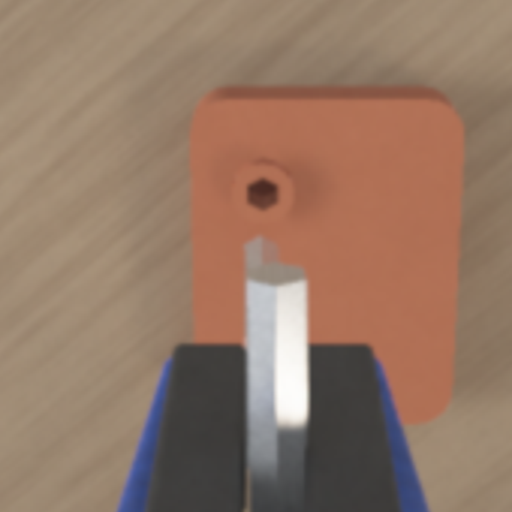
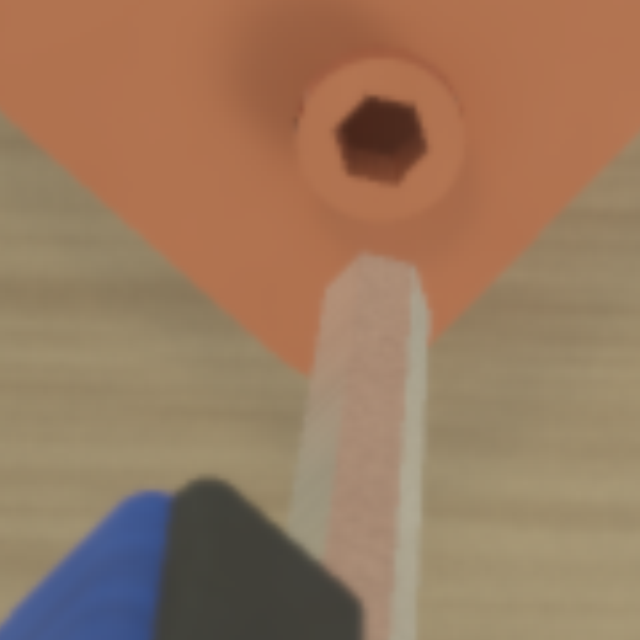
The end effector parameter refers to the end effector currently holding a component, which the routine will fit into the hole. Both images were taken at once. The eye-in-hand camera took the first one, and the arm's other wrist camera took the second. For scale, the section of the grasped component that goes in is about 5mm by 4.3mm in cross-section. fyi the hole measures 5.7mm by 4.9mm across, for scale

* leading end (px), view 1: (261, 252)
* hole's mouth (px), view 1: (262, 194)
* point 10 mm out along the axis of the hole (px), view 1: (262, 218)
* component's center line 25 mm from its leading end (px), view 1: (265, 333)
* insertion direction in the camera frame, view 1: [0.00, -0.27, 0.96]
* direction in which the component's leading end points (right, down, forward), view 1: [-0.03, -0.22, 0.97]
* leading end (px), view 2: (377, 298)
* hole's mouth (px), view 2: (381, 140)
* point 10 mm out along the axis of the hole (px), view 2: (385, 192)
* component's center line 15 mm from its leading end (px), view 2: (364, 426)
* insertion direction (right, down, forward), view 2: [-0.01, -0.17, 0.98]
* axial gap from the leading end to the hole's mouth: 24.5 mm
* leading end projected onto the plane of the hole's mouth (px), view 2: (369, 152)
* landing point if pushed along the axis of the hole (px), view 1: (262, 188)

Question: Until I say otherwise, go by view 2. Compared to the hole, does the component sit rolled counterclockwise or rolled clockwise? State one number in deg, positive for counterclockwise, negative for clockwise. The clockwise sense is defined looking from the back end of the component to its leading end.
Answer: 0

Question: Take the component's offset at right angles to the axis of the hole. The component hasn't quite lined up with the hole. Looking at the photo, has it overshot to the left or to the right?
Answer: It has overshot to the left.

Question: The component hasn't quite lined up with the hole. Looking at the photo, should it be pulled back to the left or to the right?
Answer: It should be pulled back to the right.

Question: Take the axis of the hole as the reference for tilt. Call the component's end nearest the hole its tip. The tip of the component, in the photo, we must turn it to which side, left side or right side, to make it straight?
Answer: left

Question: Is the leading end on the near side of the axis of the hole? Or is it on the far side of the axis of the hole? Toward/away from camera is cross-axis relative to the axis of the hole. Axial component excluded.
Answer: far side

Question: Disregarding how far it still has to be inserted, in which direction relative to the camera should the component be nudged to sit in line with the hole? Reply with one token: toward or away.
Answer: toward

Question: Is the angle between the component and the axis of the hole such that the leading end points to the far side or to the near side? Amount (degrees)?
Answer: 1° to the near side

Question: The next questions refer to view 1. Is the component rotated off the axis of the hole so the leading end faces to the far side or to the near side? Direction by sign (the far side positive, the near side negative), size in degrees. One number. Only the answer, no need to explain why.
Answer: 3

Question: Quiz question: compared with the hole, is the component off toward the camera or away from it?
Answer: Toward it
